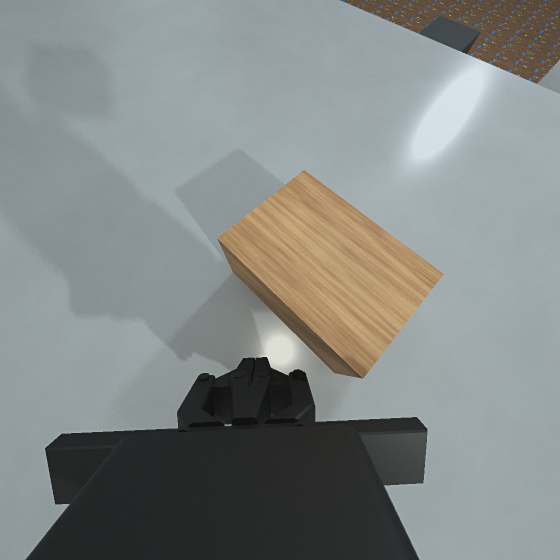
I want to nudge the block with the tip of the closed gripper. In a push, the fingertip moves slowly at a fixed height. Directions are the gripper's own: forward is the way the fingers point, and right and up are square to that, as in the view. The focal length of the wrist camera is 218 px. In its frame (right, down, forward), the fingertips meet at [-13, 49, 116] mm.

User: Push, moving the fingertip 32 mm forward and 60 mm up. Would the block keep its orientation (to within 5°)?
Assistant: No

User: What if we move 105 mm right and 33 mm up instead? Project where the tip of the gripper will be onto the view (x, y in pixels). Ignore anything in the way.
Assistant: [453, 307]
